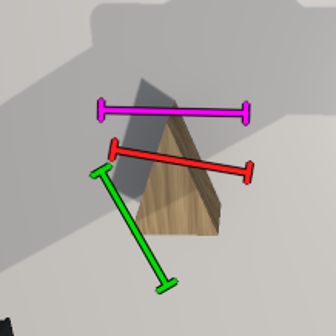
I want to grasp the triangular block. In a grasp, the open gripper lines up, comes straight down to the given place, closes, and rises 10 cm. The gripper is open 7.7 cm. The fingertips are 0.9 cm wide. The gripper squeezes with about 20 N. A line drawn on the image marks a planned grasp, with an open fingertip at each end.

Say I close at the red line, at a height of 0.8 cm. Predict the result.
It's held firmly, and lifts cleanly.
